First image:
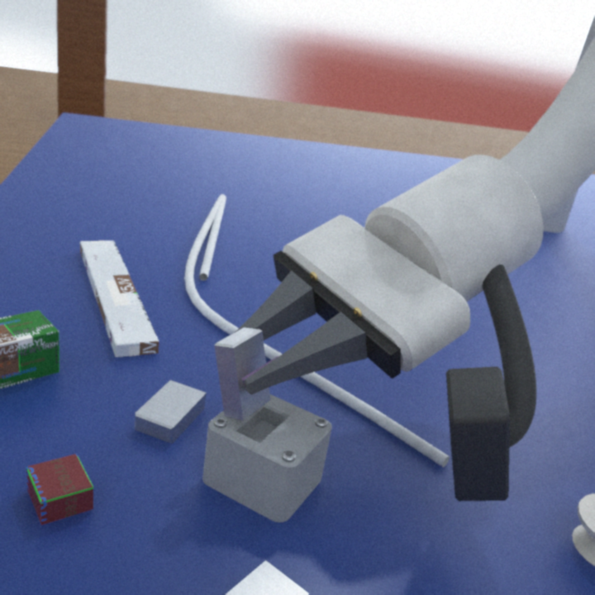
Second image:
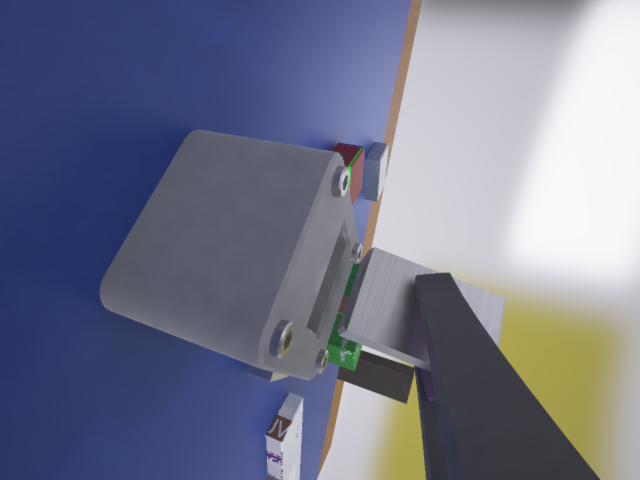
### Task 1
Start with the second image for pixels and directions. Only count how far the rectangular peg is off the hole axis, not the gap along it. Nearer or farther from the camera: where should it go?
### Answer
nearer
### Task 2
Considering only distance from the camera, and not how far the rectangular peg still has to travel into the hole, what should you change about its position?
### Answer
Move it closer to the camera
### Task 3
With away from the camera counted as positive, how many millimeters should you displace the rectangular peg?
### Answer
-8 mm
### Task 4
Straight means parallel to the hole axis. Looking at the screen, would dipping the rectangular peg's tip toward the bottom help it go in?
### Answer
Yes
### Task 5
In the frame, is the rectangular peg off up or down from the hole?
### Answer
down
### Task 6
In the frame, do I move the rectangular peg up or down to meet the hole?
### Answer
up
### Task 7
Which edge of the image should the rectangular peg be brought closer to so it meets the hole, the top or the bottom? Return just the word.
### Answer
top
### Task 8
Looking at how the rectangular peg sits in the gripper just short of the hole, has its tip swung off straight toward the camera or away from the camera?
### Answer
Its tip has swung 16° toward the camera.
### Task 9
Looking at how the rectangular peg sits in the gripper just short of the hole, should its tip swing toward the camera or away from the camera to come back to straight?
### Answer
Its tip should swing 16° away from the camera.
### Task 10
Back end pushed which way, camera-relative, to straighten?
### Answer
Toward the camera.
